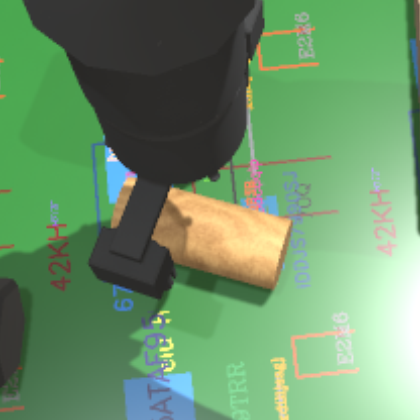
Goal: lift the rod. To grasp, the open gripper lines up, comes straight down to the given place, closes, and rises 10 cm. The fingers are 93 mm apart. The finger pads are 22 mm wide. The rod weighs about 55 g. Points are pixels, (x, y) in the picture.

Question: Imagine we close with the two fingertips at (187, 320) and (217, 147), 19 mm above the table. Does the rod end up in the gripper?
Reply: Yes
